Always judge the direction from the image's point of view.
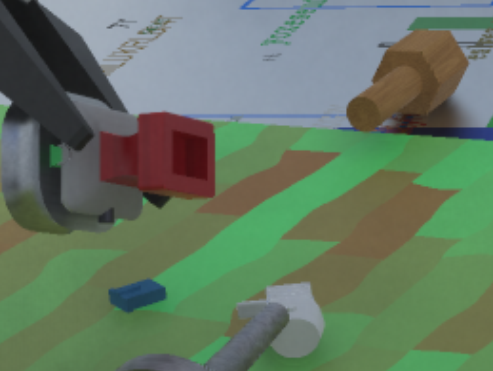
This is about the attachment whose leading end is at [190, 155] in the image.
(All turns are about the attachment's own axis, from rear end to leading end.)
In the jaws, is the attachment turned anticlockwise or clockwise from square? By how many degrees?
Anticlockwise, 16°

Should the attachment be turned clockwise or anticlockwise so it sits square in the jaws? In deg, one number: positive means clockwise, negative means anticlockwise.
16
